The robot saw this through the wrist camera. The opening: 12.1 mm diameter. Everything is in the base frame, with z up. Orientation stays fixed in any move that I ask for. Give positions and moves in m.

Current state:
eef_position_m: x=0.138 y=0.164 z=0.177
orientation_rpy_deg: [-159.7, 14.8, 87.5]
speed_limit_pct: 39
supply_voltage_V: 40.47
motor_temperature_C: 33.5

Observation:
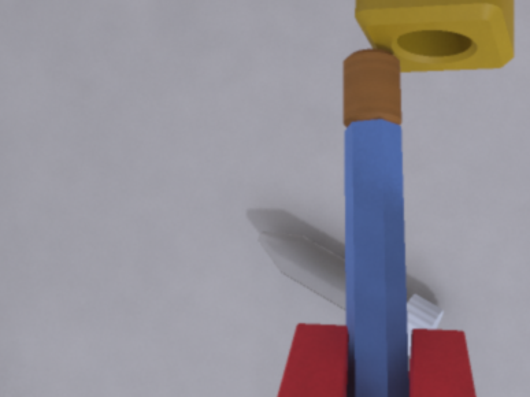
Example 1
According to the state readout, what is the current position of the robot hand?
x=0.138 y=0.164 z=0.177

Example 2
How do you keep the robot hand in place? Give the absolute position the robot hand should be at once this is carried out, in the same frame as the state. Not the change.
x=0.138 y=0.164 z=0.177

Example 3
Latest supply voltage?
40.47 V
